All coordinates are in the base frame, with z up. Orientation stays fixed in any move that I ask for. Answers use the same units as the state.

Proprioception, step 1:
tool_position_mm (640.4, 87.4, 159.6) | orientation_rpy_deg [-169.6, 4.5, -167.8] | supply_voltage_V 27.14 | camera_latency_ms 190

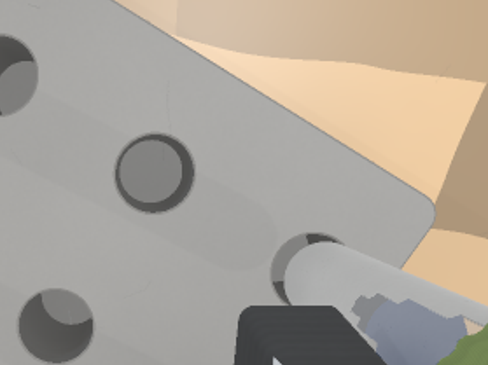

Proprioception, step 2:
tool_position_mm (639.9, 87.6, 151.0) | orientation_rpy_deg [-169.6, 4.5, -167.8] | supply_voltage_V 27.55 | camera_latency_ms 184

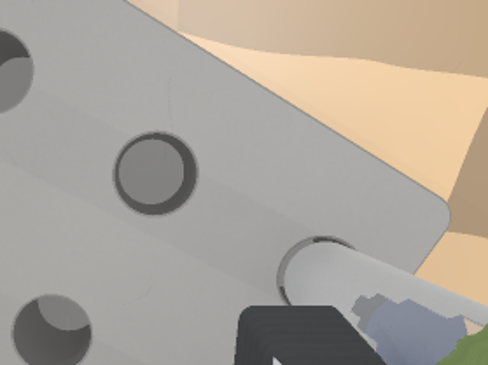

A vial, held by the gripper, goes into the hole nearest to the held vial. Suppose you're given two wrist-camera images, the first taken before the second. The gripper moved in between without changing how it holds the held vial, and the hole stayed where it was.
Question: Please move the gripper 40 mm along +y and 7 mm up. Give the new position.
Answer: (639.9, 127.6, 158.0)
